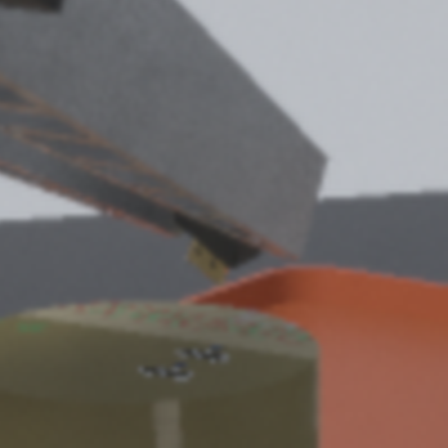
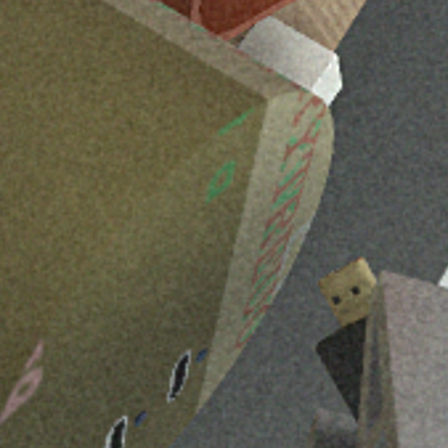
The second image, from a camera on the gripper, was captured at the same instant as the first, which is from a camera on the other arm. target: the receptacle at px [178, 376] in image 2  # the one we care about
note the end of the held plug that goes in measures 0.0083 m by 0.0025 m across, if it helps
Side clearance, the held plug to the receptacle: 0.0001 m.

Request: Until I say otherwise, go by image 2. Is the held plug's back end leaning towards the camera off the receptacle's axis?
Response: No
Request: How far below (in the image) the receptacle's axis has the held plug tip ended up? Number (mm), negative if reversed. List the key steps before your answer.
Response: Tip at (339, 269), receptacle at (178, 376)
Gap along the axis ≈ 8.9 mm
Pushed straight in, it lands at (282, 233)
Its miss has a component of 176.5 px up in the image
Scale that way ≈ 8.06 px/mm
Offset = 176.5 / 8.06 = 21.9 mm
=> -21.9
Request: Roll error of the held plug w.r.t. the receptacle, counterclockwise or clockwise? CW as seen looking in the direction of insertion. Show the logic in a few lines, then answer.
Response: Across its tip, its midline runs from (318, 280) to (360, 257)
Matched to the receptacle, that would run from (322, 278) to (356, 259)
So it's rolled about 10° clockwise
=> Clockwise
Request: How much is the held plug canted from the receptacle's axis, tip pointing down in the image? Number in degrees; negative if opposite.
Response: -27
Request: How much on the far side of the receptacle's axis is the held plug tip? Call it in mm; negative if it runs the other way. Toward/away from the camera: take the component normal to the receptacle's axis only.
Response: +2.5
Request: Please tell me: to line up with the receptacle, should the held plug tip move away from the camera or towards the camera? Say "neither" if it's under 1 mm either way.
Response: Towards
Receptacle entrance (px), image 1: (203, 355)
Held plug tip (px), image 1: (205, 269)
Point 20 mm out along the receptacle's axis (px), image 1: (199, 234)
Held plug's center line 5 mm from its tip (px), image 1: (212, 247)
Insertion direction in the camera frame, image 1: [-0.03, 0.91, 0.42]
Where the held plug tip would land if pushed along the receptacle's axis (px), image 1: (206, 320)
